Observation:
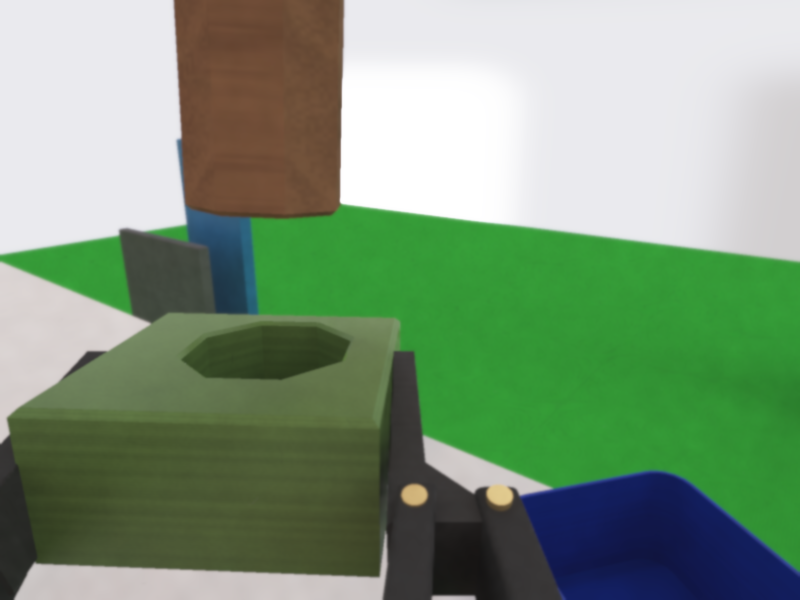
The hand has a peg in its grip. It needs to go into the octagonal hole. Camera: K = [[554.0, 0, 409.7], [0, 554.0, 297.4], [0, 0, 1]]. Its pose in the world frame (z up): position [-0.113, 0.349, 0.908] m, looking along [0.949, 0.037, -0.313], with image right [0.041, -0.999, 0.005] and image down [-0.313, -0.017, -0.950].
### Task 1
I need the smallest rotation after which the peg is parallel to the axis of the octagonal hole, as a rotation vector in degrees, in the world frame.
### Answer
[-2, 0, 0]
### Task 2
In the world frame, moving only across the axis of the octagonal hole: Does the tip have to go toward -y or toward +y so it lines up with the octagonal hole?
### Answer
+y
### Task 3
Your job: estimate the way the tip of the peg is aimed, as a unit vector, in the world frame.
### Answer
[-0.05, 0.04, -1.00]
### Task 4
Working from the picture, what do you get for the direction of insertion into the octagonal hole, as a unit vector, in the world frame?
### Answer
[-0.05, 0.00, -1.00]
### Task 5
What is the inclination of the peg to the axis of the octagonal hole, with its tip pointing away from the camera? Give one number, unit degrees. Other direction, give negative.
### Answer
+1
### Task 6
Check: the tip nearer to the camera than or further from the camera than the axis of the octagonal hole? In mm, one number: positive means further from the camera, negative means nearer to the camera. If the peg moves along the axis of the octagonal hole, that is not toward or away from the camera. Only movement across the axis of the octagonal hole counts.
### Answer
+2
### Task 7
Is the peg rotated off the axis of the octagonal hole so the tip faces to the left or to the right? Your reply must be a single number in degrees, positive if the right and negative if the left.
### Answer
-2
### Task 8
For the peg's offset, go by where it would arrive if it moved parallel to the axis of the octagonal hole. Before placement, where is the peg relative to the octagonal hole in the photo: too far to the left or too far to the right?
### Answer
It's too far to the right.
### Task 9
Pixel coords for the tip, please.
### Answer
(267, 209)
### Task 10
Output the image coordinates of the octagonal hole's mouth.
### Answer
(269, 346)
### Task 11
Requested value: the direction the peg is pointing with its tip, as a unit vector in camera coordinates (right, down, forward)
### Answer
[-0.05, 0.96, 0.27]
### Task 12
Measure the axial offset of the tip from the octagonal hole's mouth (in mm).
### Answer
34
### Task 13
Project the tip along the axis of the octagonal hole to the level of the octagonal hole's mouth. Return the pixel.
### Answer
(275, 342)
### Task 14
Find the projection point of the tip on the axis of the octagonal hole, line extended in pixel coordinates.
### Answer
(261, 210)
